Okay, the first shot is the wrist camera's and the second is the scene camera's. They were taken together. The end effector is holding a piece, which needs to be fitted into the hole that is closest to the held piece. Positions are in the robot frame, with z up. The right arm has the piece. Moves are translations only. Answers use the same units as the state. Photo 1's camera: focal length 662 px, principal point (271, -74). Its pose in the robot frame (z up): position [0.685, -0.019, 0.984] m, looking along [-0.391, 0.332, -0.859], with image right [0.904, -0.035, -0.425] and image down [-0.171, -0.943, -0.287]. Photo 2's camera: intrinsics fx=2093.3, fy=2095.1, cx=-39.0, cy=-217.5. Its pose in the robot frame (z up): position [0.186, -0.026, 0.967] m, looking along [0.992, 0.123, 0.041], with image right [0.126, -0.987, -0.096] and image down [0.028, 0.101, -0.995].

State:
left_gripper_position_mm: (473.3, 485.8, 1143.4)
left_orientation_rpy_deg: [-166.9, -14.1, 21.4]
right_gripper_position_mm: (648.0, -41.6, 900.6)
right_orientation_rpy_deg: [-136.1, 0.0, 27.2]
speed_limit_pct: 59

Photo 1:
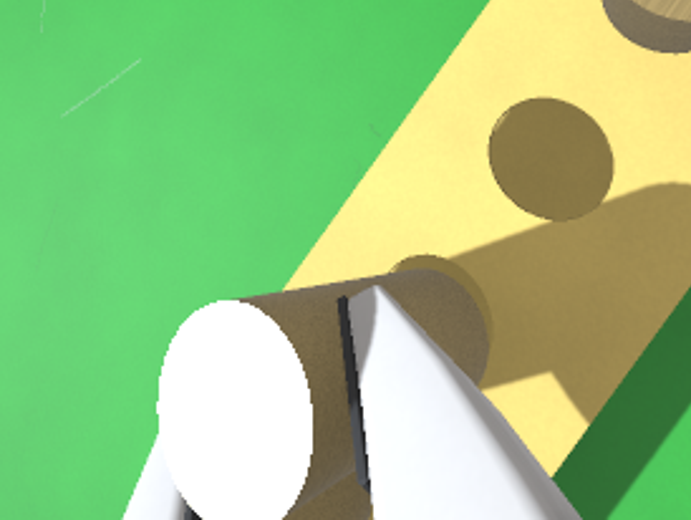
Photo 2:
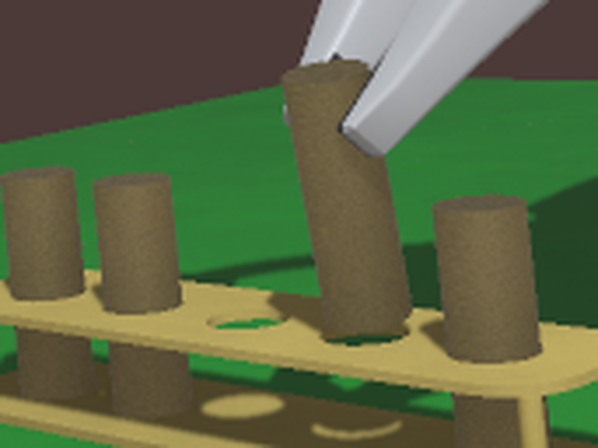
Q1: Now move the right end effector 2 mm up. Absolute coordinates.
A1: (648.0, -41.6, 902.6)
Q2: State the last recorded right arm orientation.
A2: [-136.1, 0.0, 27.2]
